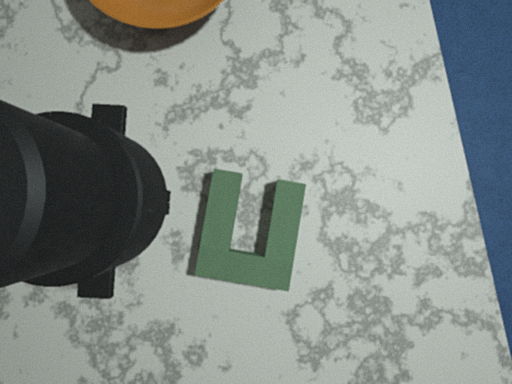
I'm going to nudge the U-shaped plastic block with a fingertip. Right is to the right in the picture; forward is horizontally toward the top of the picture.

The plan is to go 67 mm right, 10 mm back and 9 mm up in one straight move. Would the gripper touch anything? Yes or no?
Yes
